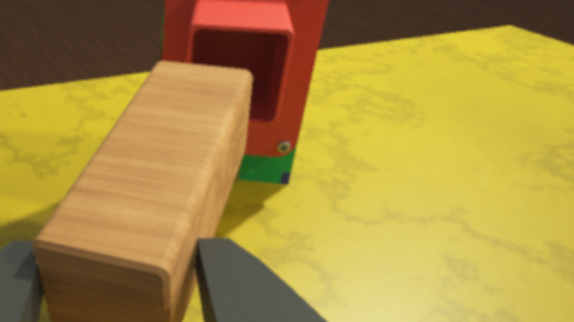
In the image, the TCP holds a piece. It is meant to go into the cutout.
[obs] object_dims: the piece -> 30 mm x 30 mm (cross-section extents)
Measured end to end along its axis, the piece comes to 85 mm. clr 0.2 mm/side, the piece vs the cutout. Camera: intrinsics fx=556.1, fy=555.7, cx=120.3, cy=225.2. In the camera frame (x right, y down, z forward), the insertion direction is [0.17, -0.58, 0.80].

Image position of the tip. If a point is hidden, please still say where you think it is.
x=201, y=107
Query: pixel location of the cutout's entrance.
x=235, y=77
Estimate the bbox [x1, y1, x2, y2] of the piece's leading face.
[159, 62, 249, 150]
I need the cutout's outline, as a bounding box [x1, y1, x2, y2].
[185, 28, 290, 122]
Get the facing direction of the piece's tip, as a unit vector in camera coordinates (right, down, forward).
[0.35, -0.64, 0.68]
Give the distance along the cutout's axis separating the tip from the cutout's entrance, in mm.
15.7 mm
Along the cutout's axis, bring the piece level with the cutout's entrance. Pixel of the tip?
x=204, y=89
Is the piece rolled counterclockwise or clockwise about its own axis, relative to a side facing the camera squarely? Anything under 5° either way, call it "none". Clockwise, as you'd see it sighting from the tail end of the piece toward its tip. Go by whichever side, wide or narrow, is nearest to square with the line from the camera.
counterclockwise
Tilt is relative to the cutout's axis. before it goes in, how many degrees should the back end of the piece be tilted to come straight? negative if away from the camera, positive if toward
+7°
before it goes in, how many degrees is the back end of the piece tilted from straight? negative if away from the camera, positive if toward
-7°
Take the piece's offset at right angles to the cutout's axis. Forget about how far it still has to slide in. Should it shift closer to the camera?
Yes
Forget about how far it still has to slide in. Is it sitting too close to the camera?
No
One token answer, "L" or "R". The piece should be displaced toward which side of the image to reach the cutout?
R
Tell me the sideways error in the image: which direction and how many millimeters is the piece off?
Left, 9.9 mm
